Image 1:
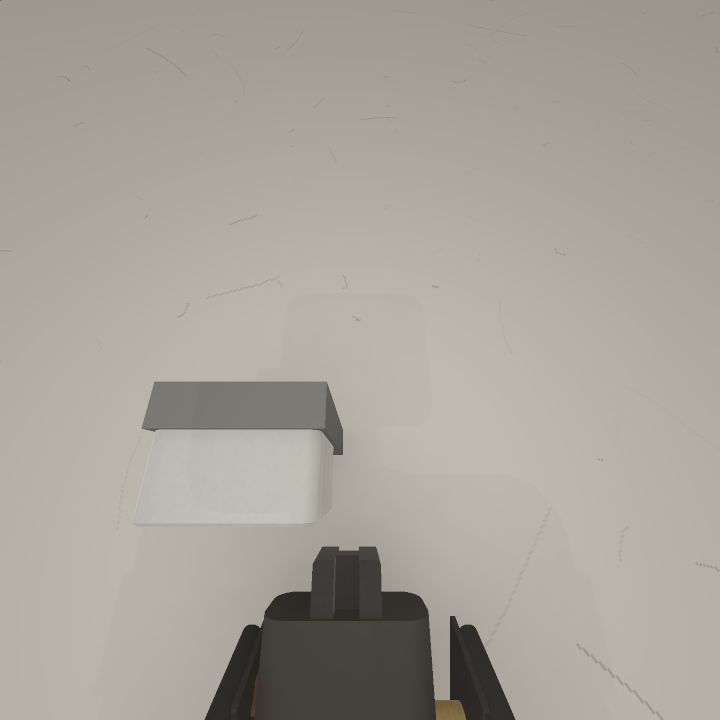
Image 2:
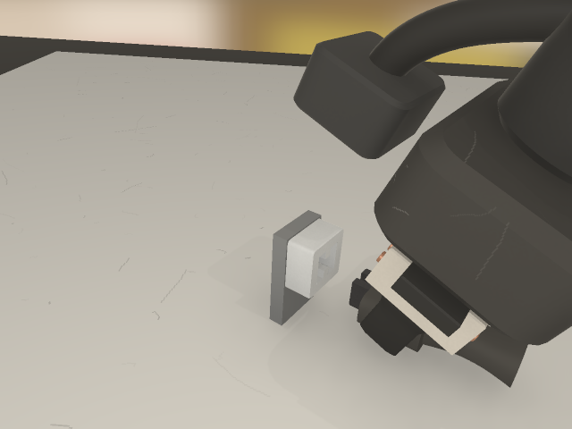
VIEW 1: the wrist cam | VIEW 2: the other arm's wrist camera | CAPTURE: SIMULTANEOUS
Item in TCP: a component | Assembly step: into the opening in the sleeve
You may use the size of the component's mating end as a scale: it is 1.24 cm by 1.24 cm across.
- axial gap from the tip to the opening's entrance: 8.2 mm
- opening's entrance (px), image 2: (326, 263)
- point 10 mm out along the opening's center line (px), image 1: (242, 593)
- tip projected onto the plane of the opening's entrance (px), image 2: (340, 278)
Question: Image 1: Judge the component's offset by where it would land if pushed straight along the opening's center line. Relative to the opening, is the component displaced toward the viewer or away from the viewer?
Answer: Away from the viewer
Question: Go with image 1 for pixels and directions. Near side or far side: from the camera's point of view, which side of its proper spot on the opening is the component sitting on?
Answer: Far side
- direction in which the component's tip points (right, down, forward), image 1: [0.00, -0.93, 0.38]
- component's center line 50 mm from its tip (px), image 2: (472, 339)
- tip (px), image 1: (348, 552)
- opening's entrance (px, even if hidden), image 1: (252, 516)
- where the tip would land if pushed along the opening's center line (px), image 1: (348, 507)
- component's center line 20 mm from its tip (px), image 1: (346, 686)
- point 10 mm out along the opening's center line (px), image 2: (348, 273)
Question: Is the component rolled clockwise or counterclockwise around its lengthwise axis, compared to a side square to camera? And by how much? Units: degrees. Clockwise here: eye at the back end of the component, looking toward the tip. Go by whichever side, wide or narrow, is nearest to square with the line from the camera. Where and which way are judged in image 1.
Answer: counterclockwise, 2°
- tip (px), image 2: (357, 286)
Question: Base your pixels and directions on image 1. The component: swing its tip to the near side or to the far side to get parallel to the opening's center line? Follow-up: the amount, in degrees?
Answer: 0°
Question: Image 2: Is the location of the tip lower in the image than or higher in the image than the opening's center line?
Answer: lower
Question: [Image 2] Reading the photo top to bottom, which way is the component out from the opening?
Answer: Toward the bottom
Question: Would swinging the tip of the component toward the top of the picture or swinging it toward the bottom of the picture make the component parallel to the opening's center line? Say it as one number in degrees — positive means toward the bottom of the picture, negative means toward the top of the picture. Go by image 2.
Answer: 0
